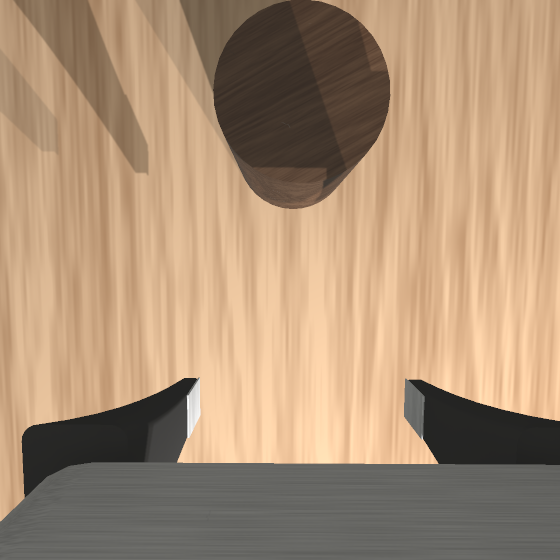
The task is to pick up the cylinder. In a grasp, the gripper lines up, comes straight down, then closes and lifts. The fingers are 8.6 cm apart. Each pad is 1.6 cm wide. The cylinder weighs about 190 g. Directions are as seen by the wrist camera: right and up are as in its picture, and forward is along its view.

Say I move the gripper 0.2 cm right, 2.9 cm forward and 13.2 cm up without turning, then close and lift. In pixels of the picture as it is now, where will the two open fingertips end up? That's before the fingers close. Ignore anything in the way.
[216, 114] and [387, 116]

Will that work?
Yes
